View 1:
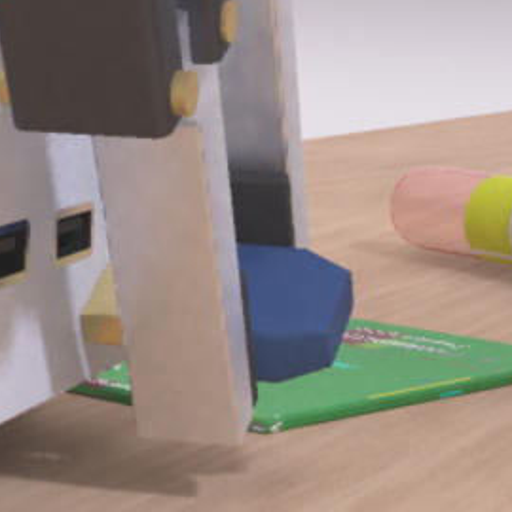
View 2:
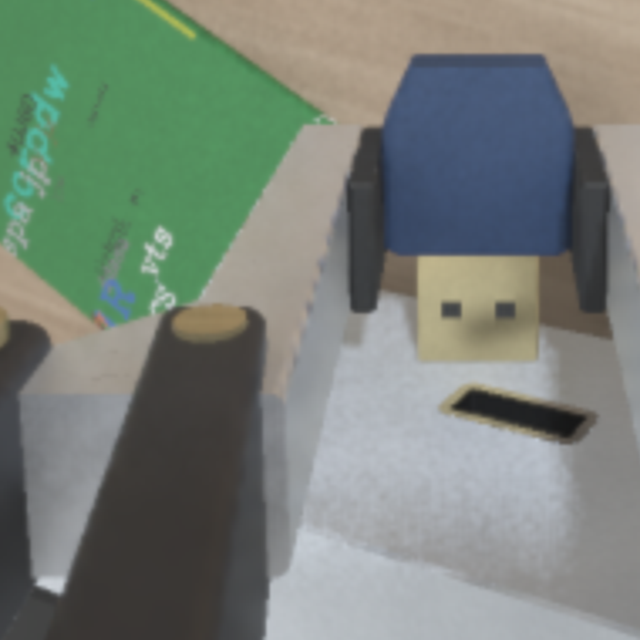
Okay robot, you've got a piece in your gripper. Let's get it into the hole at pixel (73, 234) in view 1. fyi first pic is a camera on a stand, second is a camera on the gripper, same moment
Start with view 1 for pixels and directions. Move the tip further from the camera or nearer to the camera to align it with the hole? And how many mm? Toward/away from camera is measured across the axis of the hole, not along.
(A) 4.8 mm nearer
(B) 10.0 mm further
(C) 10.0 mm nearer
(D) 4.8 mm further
C

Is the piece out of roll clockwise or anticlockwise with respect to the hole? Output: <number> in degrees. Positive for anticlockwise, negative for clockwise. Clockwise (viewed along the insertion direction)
27

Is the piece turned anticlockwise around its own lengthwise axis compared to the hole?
yes

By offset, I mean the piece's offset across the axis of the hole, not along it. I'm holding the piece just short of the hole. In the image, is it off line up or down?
down

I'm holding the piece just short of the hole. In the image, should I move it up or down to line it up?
up
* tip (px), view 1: (96, 300)
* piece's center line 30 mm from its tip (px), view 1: (335, 317)
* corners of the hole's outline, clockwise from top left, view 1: (56, 219), (91, 209), (90, 248), (55, 260)
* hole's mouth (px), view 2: (518, 412)
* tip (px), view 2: (478, 353)
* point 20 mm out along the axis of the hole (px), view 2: (519, 208)
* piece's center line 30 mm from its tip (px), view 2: (478, 66)
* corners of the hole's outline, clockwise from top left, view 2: (448, 409), (471, 387), (589, 416), (568, 440)
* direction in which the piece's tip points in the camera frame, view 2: [0.00, 0.98, 0.20]
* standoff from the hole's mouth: 0.2 mm
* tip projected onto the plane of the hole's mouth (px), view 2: (478, 354)
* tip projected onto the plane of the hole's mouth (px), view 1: (95, 300)
